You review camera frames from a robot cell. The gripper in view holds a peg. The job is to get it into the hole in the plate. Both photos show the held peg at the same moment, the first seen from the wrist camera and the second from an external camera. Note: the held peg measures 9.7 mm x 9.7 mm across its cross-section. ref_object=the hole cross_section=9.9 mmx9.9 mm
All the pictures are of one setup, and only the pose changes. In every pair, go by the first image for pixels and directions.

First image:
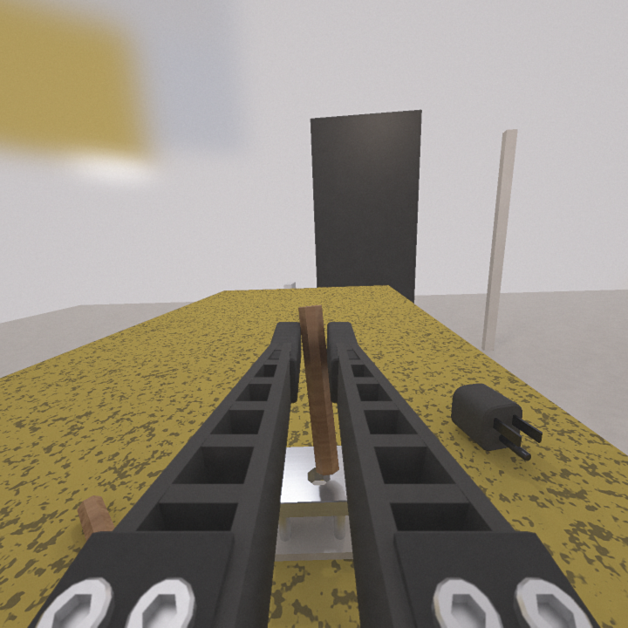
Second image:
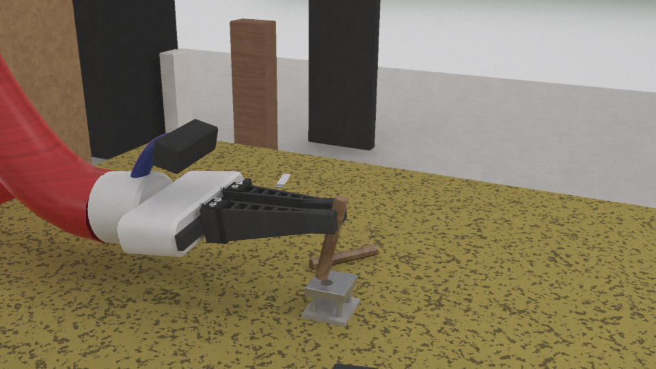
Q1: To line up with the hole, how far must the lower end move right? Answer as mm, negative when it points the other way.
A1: -3.9

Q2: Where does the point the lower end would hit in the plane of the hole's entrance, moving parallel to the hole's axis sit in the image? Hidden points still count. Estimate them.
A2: (328, 480)

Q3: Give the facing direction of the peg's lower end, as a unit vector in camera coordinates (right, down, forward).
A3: [0.11, 0.99, 0.03]

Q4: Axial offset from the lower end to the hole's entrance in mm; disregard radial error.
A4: 6.0 mm

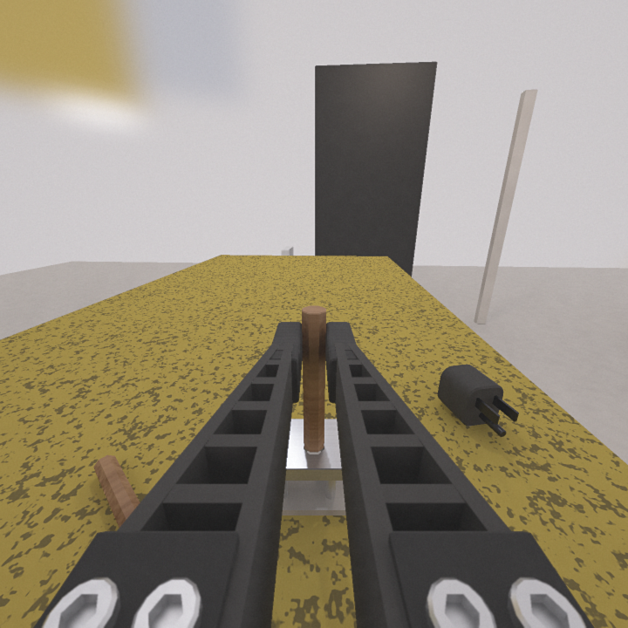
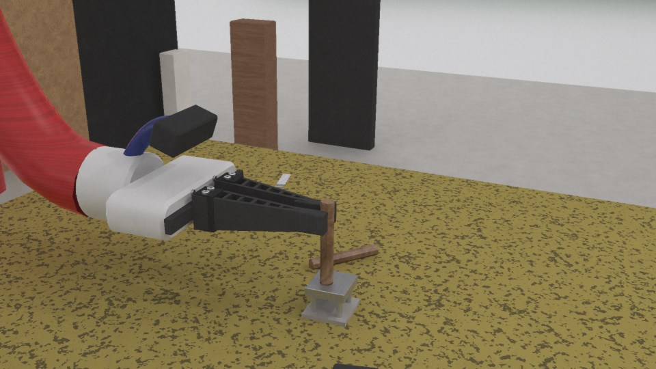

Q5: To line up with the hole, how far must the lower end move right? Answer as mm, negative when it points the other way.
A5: 0.0

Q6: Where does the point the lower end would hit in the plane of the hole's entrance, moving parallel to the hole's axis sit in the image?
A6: (313, 446)

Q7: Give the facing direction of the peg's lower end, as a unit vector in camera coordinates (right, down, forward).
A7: [0.00, 0.94, 0.34]

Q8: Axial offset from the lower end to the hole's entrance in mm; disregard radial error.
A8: 0.8 mm
